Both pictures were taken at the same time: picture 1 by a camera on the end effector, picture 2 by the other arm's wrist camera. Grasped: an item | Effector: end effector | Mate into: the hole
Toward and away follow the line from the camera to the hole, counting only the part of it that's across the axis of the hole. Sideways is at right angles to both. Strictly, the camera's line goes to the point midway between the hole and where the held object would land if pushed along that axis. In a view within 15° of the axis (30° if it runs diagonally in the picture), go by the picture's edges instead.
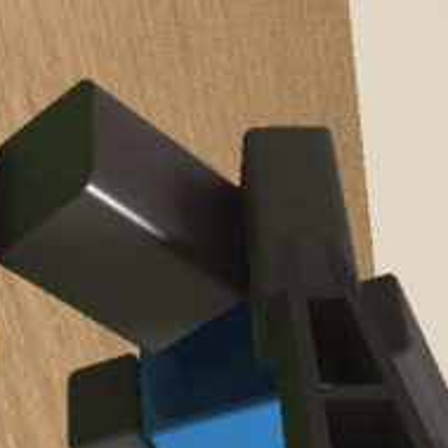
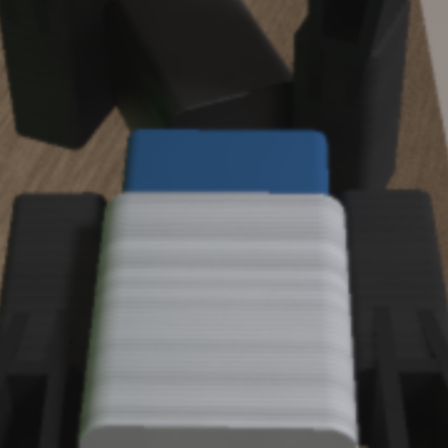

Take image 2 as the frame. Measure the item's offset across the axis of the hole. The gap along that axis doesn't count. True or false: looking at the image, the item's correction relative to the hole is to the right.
False

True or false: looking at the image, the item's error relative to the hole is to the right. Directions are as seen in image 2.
True

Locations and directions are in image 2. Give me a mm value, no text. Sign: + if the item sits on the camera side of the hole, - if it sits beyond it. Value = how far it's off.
-2.3

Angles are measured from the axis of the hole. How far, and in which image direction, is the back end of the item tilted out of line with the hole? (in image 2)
22° to the left

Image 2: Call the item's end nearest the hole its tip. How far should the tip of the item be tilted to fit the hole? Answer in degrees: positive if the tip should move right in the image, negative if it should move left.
-22°
